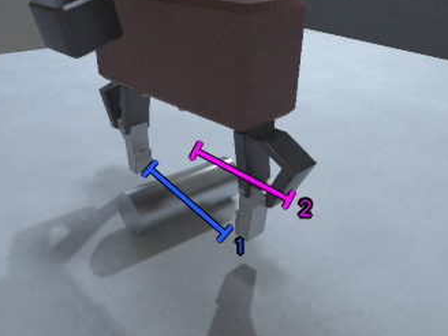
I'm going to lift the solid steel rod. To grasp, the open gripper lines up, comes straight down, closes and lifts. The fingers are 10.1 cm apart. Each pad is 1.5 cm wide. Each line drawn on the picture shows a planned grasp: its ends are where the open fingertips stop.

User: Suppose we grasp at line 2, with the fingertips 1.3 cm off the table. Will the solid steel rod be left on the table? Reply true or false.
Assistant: true
